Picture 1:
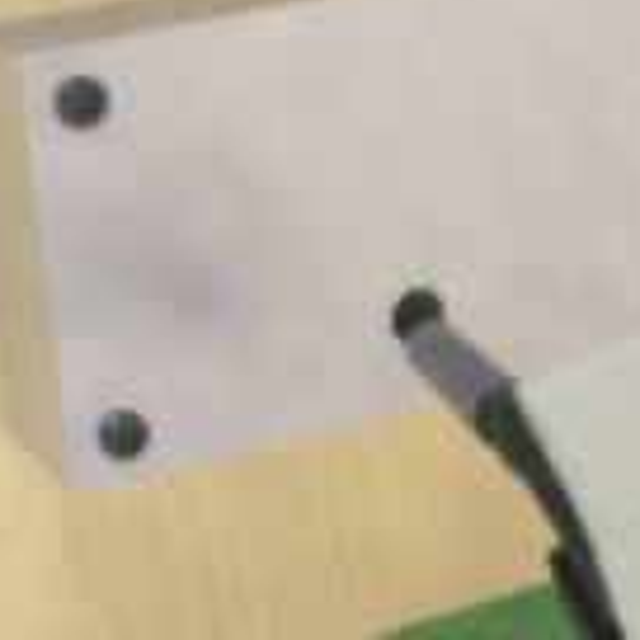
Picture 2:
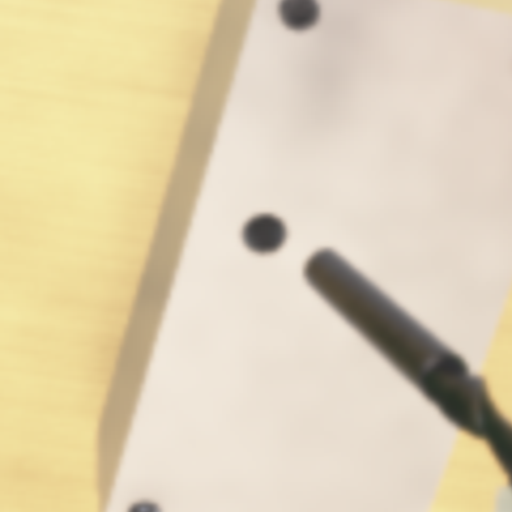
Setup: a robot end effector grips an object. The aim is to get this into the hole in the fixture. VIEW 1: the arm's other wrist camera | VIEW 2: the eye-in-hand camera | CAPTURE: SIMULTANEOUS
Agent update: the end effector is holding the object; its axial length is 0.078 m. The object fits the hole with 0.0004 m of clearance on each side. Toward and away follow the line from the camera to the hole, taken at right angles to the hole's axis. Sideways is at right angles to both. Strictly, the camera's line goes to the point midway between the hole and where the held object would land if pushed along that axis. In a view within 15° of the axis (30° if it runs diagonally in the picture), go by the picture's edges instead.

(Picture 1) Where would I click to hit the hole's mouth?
(417, 316)
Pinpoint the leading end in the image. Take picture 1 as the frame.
(433, 348)
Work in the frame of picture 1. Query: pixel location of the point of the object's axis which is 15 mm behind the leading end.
(462, 376)
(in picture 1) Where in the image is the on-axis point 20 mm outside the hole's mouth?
(514, 361)
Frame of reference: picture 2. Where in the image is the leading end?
(323, 269)
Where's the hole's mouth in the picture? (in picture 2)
(264, 234)
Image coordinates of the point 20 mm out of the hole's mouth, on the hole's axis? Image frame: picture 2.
(283, 324)
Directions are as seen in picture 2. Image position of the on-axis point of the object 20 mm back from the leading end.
(388, 327)
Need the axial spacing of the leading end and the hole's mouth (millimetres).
18.7
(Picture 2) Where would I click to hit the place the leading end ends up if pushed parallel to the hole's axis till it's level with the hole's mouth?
(301, 189)
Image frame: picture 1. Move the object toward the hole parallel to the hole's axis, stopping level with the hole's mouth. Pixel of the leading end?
(346, 306)
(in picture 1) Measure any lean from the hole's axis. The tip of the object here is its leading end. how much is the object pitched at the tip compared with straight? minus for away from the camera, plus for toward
-18°
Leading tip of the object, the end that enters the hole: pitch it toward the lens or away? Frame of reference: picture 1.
Toward the lens
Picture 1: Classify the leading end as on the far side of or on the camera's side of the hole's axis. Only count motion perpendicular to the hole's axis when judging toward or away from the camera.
camera's side
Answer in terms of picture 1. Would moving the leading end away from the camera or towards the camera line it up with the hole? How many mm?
8.1 mm away
